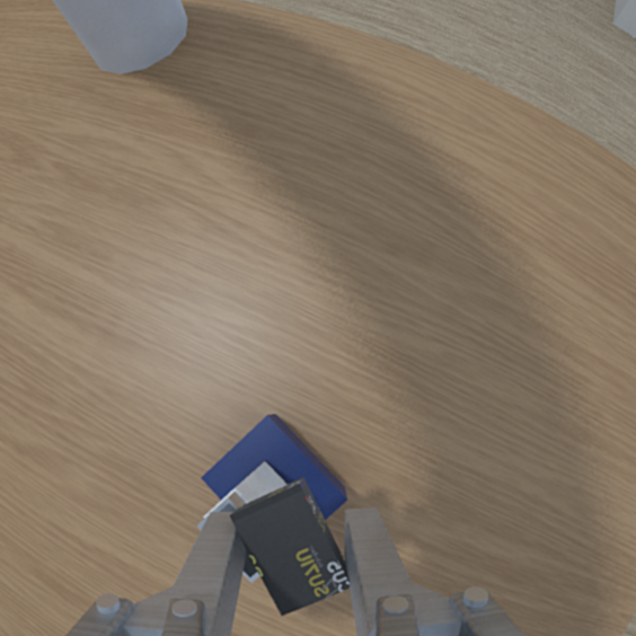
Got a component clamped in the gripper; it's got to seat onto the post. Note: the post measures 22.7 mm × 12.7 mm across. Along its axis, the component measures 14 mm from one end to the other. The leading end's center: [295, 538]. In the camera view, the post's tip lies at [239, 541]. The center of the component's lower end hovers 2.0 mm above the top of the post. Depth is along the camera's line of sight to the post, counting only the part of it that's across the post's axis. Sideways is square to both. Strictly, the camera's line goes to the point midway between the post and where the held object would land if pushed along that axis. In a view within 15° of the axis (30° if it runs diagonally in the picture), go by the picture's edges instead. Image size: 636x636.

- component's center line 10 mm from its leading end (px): [291, 548]
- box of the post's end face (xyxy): [196, 497, 283, 582]
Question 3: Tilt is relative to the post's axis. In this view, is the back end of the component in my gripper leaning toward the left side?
Yes
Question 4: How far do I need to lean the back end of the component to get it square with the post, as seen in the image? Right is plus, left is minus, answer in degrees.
2°
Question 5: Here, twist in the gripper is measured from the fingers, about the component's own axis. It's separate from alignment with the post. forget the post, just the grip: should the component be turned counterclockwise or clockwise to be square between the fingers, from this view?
clockwise
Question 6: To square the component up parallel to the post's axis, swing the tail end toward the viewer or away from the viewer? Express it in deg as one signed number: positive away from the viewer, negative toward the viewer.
+2
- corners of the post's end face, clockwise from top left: [196, 525], [227, 497], [283, 555], [251, 582]
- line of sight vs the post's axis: 20°
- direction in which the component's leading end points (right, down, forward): [0.10, 0.10, 0.99]
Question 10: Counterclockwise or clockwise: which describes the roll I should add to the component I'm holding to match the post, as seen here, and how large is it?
Counterclockwise, 17°.
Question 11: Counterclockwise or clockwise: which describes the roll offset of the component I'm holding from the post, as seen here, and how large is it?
Clockwise, 17°.
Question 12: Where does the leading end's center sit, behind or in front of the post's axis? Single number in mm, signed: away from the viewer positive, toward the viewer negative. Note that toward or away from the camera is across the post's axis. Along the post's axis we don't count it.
-7.9
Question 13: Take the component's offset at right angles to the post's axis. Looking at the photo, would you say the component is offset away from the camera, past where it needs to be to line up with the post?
No
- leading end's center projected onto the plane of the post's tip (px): [295, 536]
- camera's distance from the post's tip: 13.2 cm
